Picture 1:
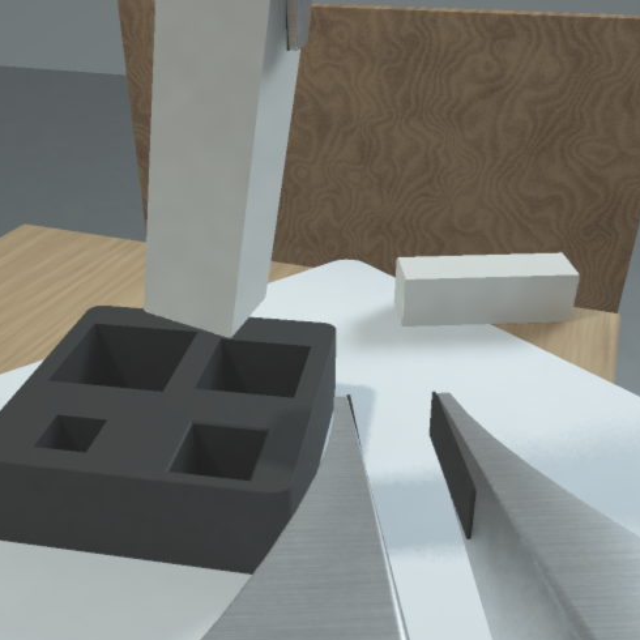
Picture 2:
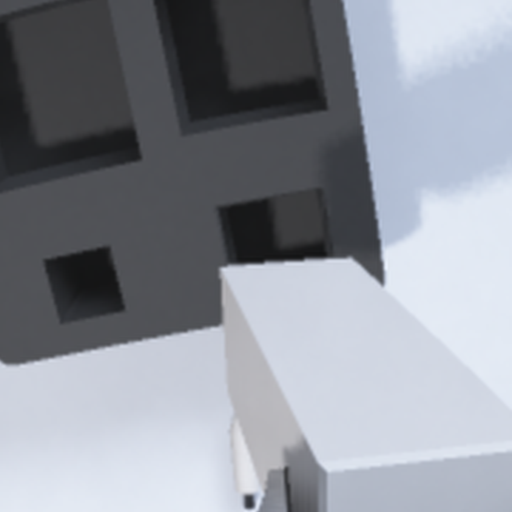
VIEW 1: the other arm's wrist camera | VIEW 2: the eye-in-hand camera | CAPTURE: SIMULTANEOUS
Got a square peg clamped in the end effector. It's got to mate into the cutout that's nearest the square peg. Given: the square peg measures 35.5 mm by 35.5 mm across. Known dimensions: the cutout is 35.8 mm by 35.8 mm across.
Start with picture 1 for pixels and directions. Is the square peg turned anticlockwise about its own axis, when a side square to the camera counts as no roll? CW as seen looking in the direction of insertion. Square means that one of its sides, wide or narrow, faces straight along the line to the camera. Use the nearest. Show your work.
Across its tip, its midline runs from (167, 294) to (246, 318)
Square to the camera, that would run from (163, 301) to (249, 310)
So it's rolled about 22° clockwise
Final answer: no
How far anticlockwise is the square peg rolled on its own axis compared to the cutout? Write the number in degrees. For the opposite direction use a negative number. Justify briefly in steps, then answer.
Across its tip, its midline runs from (167, 294) to (246, 318)
Matched to the cutout, that would run from (165, 297) to (248, 315)
So it's rolled about 8° clockwise
Final answer: -8
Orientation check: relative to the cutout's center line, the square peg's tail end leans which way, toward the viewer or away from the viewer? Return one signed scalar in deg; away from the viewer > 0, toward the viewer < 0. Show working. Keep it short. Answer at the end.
If it were straight, the square peg would be seen about 63° from end-on
It's seen about 60° from end-on
Its tail end leans 63 - 60 = 3° toward the viewer, so its tip points away from the viewer
Final answer: -3
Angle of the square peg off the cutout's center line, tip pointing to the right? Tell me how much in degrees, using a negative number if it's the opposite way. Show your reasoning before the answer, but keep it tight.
Tip at (206, 306)
50 mm back along its center line: (218, 182)
If it were straight, that would be at (196, 179)
The difference has a component of 21.5 px to the right
At about 2.85 px/mm, that's 21.5 / 2.85 = 7.5 mm
Its tail end leans asin(7.5 / 50) = 9° that way, so its tip points to the left
Final answer: -9
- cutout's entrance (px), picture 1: (219, 449)
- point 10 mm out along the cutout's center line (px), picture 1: (218, 430)
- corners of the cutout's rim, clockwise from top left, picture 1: (192, 421), (267, 429), (249, 479), (167, 470)
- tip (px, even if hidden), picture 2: (287, 323)
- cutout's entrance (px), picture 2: (277, 248)
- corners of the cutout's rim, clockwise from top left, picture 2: (217, 208), (320, 190), (336, 287), (237, 304)
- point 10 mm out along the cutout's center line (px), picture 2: (278, 255)
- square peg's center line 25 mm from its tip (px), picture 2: (306, 354)
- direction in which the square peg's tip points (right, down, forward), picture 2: [-0.18, -0.44, 0.88]
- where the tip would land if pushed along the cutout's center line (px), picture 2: (280, 255)
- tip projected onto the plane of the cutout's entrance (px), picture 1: (218, 452)
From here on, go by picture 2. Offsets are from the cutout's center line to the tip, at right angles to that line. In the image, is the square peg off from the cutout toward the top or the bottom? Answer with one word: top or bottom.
bottom
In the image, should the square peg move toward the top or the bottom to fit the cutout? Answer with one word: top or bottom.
top
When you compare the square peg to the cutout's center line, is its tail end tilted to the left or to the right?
right
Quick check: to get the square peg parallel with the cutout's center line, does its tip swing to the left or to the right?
right
